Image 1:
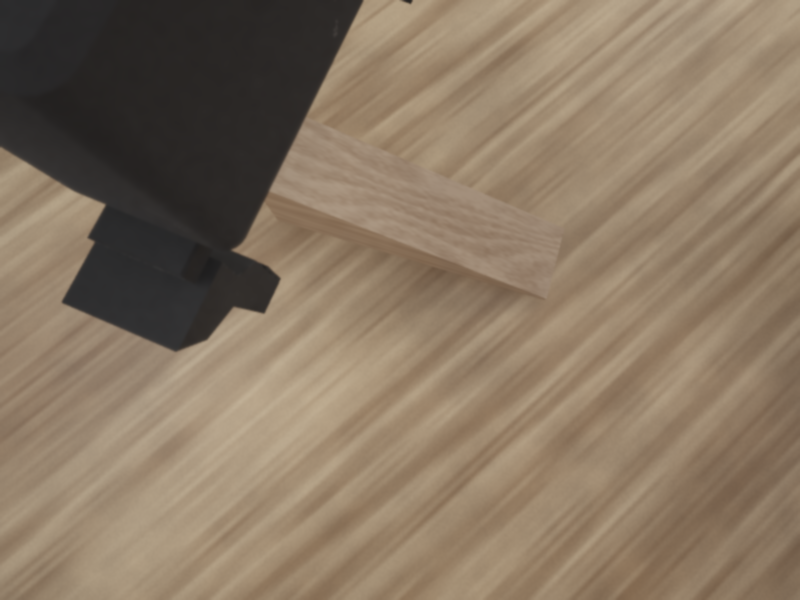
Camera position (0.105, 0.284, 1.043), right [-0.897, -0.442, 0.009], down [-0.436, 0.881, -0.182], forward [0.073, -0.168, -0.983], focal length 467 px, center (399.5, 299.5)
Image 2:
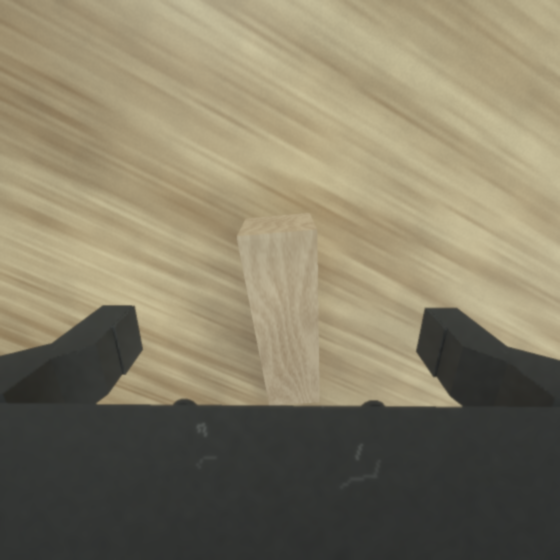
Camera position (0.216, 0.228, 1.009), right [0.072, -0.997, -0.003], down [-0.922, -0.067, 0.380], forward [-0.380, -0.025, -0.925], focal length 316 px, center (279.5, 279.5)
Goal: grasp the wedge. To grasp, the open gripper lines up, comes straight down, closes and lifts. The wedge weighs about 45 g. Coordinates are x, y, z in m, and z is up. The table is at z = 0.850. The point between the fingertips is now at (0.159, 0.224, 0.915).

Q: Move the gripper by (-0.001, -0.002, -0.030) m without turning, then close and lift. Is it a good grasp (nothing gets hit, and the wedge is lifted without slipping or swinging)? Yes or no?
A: No

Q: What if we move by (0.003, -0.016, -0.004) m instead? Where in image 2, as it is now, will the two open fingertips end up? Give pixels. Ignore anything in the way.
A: (190, 317) and (462, 319)
